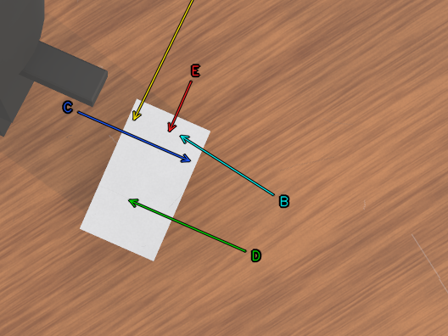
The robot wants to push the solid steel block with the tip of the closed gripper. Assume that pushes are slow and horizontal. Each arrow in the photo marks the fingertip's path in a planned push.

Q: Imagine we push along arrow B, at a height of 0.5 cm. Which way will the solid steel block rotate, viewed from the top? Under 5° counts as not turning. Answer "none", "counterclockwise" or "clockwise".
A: counterclockwise
